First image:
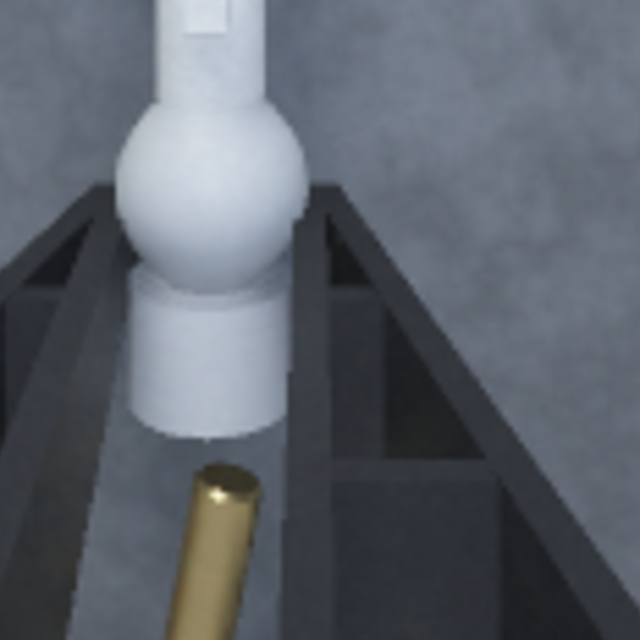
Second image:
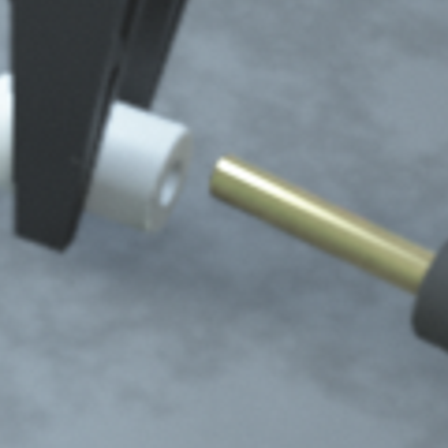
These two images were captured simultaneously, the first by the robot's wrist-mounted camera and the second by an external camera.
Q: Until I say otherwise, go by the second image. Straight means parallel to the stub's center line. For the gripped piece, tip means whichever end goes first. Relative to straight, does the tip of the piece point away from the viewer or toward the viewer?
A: away

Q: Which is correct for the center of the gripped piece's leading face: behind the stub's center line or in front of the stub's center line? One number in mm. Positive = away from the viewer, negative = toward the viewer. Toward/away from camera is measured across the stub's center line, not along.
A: -1

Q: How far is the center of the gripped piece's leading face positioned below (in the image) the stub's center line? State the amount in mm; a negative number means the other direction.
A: 3

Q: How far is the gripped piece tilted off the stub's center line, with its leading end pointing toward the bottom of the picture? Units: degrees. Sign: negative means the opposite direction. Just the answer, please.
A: -6

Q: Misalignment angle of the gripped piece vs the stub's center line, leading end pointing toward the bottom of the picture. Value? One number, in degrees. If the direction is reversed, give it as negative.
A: -6

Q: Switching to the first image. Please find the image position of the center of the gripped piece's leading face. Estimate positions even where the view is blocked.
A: (211, 401)

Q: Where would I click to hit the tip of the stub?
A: (229, 478)

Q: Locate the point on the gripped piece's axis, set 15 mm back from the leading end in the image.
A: (211, 199)

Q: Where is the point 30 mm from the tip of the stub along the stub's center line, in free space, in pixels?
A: (305, 76)

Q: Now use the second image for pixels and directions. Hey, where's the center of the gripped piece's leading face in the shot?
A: (171, 182)

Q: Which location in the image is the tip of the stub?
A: (219, 174)

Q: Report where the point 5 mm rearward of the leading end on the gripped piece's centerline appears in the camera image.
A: (129, 166)

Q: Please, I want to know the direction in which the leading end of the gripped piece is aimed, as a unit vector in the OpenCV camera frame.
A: [0.93, 0.33, -0.19]

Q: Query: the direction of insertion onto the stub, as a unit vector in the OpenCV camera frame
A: [0.85, 0.41, -0.34]

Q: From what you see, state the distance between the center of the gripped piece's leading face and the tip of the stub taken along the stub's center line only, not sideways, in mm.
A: 4

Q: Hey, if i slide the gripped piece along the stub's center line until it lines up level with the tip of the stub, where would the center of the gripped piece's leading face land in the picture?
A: (205, 198)

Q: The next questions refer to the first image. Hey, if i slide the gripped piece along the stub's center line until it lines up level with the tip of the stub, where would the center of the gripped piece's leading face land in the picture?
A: (200, 458)

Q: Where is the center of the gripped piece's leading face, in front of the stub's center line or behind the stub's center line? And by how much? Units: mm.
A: 2 mm behind
